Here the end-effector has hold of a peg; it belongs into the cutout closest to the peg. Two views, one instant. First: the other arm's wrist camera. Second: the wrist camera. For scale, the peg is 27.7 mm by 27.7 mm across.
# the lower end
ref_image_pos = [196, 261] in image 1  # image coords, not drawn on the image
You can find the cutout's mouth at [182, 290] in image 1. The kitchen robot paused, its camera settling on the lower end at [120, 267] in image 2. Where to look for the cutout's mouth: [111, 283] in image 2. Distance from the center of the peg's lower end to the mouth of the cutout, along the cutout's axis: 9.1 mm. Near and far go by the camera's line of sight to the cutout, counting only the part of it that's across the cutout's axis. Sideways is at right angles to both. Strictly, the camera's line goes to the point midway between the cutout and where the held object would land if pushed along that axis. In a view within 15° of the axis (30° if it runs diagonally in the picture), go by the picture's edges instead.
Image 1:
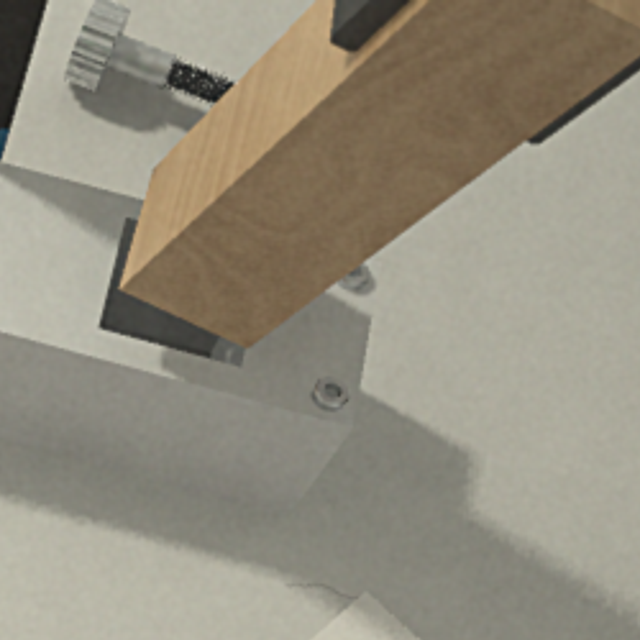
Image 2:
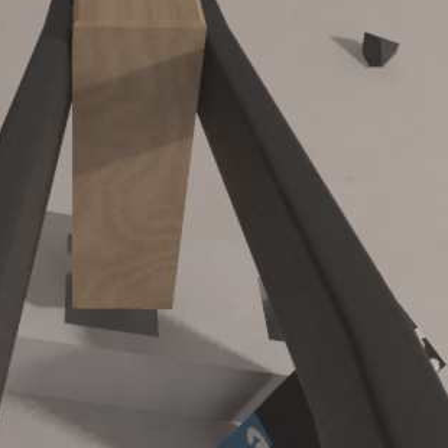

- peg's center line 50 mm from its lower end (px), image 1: [360, 116]
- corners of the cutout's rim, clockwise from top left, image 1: [126, 217], [264, 254], [241, 367], [97, 328]
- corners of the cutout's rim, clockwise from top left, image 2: [67, 233], [152, 247], [159, 337], [64, 323]
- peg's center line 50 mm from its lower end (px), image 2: [127, 143]
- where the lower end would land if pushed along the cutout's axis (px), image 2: [111, 283]
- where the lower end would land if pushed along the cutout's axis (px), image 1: [182, 290]
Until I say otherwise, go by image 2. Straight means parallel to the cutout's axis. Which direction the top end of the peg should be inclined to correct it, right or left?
It should be inclined to the right.
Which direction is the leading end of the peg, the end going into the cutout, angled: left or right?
right
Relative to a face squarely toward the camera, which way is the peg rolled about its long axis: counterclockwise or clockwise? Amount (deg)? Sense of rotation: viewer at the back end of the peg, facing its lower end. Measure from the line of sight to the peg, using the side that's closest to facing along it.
counterclockwise, 5.0 degrees
